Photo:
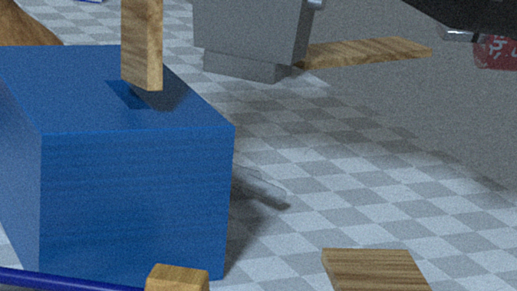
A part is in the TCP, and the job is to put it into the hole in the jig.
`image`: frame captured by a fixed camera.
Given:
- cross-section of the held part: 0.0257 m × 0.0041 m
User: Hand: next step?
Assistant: Tilt the part's tail end 3° right and 9° to the near side, pivoting on its tip. Move the part 3.7 mm left and 11.3 mm to the far side. Then push it straight in.
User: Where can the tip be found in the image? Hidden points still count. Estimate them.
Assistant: (140, 84)
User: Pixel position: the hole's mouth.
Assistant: (126, 94)
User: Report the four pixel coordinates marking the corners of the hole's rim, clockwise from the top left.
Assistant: (103, 80), (122, 79), (151, 108), (130, 109)
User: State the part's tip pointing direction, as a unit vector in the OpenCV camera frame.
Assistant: [-0.03, 0.97, 0.22]
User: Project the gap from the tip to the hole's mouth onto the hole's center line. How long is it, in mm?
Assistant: 6.2 mm
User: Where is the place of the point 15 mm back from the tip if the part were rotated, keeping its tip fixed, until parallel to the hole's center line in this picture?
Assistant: (143, 29)
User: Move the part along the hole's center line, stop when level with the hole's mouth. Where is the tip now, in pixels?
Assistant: (139, 107)
